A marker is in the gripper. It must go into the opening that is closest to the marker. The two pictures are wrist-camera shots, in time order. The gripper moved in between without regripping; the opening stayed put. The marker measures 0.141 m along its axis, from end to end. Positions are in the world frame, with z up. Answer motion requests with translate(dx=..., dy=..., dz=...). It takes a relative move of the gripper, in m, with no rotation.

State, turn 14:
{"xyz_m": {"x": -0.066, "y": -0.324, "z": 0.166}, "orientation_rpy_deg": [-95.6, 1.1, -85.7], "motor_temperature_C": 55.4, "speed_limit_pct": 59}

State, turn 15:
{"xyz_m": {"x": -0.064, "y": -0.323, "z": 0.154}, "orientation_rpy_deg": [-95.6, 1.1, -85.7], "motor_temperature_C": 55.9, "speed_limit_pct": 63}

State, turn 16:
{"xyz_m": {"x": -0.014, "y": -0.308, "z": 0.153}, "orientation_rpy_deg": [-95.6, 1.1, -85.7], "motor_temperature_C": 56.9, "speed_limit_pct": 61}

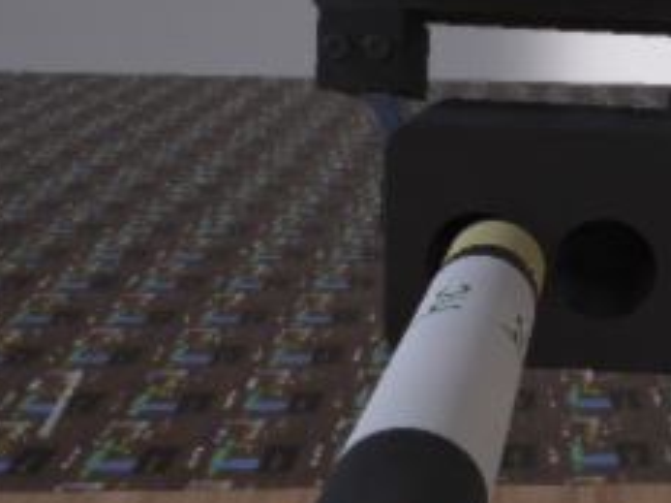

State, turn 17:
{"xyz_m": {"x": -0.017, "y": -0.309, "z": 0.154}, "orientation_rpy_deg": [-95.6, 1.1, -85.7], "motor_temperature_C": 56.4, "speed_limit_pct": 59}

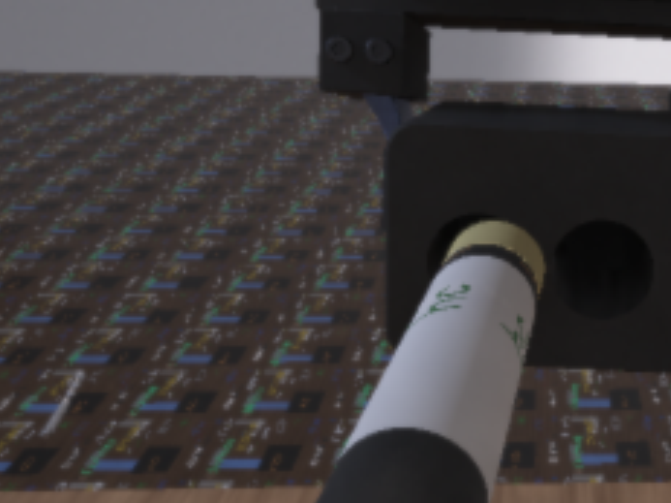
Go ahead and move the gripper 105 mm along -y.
translate(dx=0.000, dy=-0.105, dz=0.000)

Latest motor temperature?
56.4 C

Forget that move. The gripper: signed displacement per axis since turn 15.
{"x": 0.047, "y": 0.014, "z": 0.000}
